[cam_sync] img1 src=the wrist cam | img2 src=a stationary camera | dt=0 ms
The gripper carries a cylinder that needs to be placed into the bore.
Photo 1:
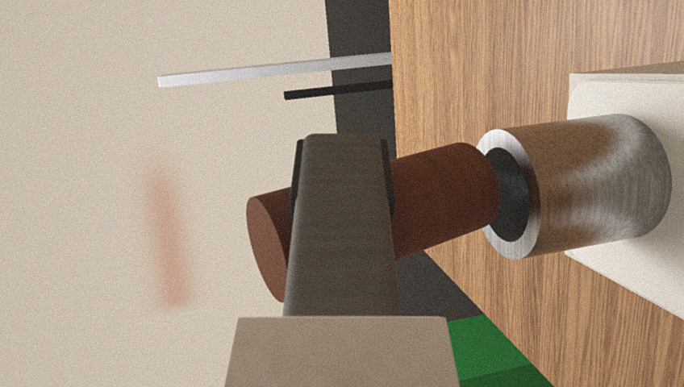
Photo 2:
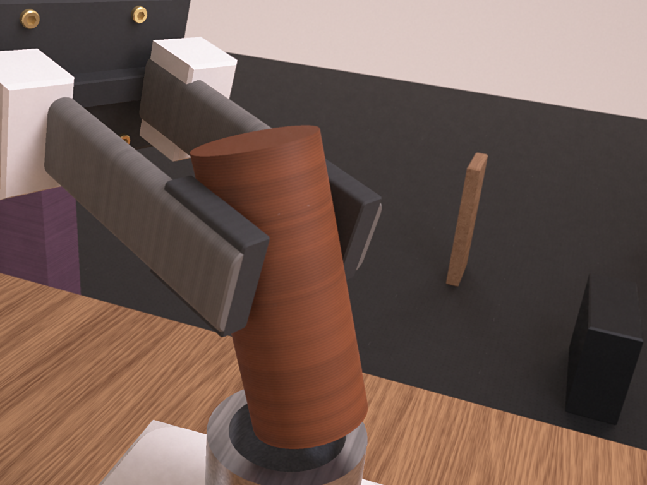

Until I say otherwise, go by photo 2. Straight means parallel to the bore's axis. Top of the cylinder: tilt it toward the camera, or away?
Toward
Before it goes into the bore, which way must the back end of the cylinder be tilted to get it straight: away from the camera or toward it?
The back end must be tilted 7° toward the camera.
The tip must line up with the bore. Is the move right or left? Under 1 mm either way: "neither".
left
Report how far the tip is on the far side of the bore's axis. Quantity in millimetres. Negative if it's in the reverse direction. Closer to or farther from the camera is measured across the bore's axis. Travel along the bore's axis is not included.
-4.5
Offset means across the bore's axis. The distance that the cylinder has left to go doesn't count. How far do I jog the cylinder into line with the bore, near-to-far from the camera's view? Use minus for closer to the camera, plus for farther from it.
+4.5 mm
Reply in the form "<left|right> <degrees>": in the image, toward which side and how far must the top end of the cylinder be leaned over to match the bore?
right 15
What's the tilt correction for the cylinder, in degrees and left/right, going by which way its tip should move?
15° left
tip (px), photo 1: (466, 185)
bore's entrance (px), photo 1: (501, 194)
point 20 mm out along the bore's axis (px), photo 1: (445, 203)
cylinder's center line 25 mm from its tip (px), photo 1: (406, 205)
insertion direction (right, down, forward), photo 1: [0.97, -0.15, 0.18]
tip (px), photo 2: (310, 414)
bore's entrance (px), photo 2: (287, 430)
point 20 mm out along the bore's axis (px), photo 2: (293, 368)
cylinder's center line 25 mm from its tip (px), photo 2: (292, 327)
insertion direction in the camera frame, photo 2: [-0.09, 0.91, 0.41]
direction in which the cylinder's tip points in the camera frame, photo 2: [0.17, 0.94, 0.29]
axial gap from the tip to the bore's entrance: 9.4 mm
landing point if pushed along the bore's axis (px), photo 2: (307, 443)
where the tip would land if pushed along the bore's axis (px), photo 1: (491, 181)
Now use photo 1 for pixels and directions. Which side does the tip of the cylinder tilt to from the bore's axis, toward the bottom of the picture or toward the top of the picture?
up
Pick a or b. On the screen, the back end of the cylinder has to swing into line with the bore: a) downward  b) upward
b
